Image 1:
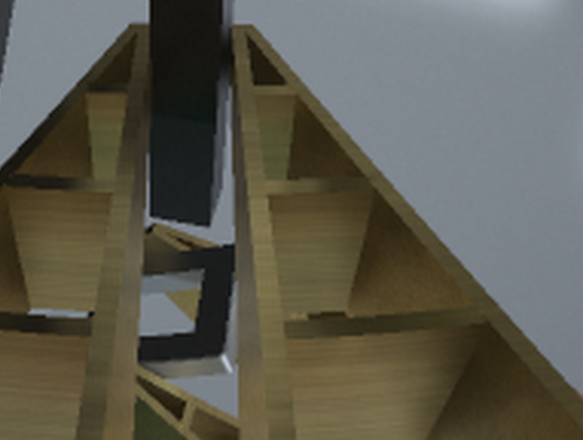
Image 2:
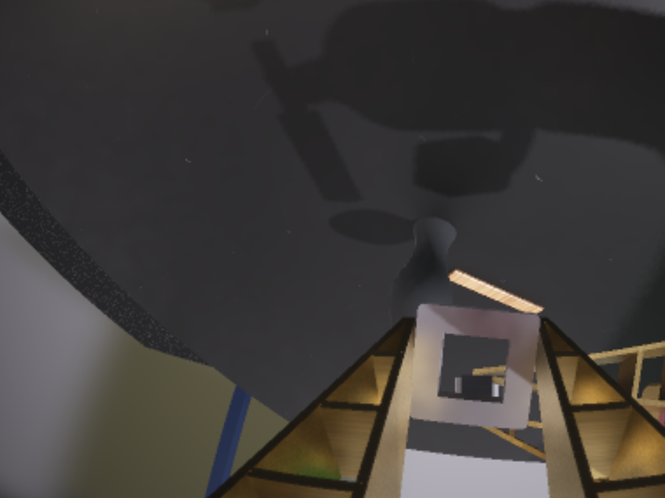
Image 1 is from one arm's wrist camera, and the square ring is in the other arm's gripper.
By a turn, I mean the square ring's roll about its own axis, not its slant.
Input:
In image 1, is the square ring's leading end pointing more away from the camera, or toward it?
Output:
toward
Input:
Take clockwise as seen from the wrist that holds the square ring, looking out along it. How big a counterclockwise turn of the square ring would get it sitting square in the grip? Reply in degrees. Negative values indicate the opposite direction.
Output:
6
